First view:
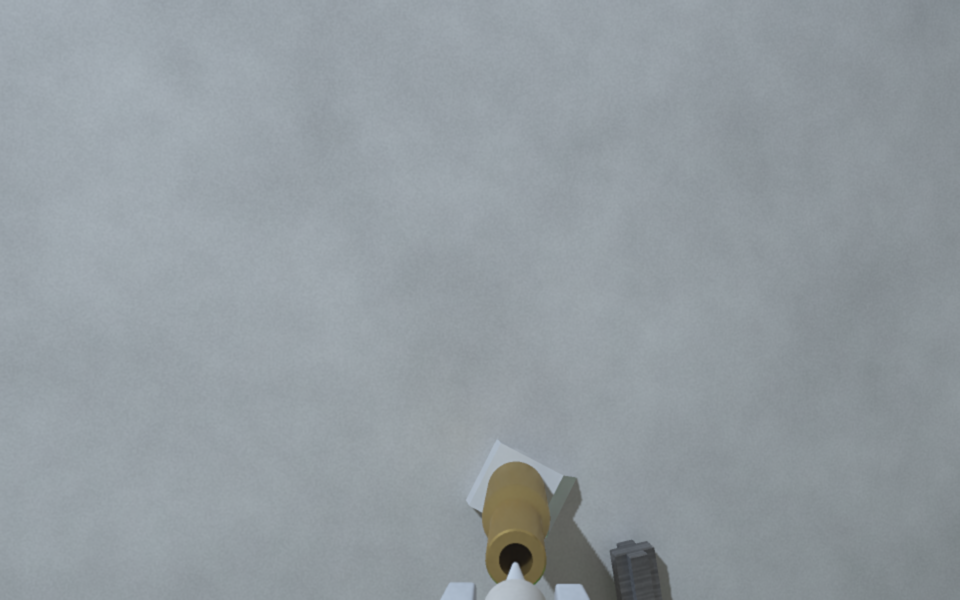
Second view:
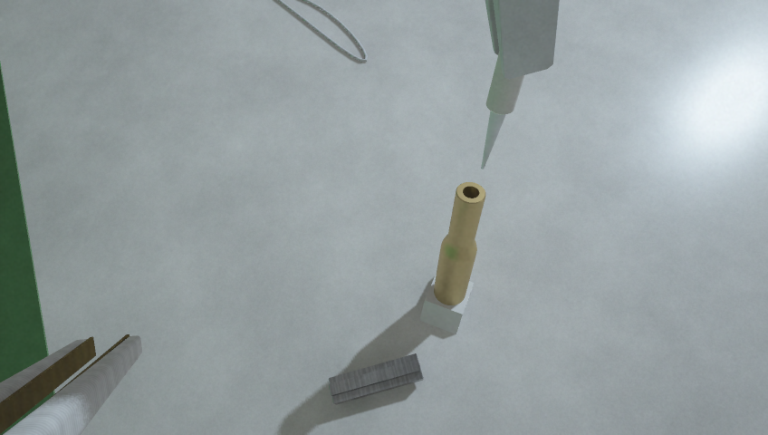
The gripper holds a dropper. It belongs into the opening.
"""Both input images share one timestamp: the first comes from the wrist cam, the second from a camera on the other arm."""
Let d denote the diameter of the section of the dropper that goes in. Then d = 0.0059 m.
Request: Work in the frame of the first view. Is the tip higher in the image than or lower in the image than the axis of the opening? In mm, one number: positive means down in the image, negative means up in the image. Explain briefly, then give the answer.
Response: Tip at [515, 565], opening at [515, 560]
Gap along the axis ≈ 13.4 mm
Pushed straight in, it lands at [515, 547]
Its miss has a component of 12.9 px up in the image
Scale that way ≈ 5.11 px/mm
Offset = 12.9 / 5.11 = 2.5 mm
Answer: -2.5

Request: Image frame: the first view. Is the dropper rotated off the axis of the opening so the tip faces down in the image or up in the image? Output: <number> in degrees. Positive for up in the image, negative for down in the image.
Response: -2
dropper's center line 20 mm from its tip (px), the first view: [515, 595]
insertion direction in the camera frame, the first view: [0.05, 0.06, 1.00]
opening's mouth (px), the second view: [471, 192]
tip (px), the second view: [482, 168]
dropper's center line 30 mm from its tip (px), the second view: [500, 104]
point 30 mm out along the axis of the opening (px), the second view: [483, 135]
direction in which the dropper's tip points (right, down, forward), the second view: [-0.05, 0.64, 0.77]
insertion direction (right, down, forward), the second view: [-0.01, 0.64, 0.77]
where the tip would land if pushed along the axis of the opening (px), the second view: [477, 191]
